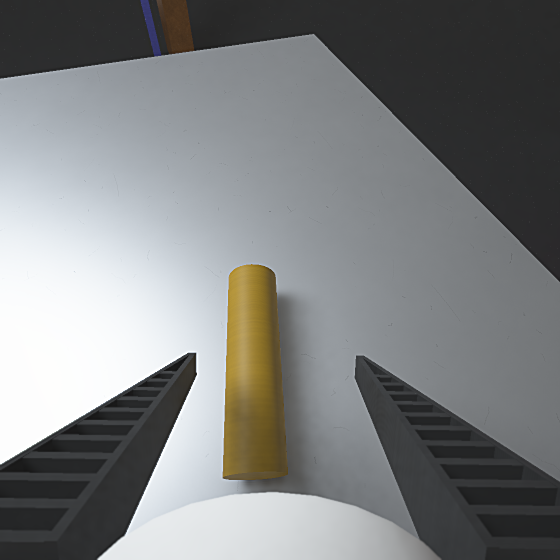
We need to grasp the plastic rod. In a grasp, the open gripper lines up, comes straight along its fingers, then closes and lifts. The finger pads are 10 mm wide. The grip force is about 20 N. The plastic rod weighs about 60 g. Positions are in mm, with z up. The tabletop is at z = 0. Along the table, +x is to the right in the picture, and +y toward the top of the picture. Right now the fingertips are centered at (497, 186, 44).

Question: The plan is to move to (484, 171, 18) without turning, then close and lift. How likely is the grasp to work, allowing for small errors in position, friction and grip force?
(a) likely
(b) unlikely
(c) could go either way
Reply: a

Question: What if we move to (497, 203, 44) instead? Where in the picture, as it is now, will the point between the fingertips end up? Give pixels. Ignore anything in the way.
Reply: (276, 329)

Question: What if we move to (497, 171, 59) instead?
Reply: (277, 388)
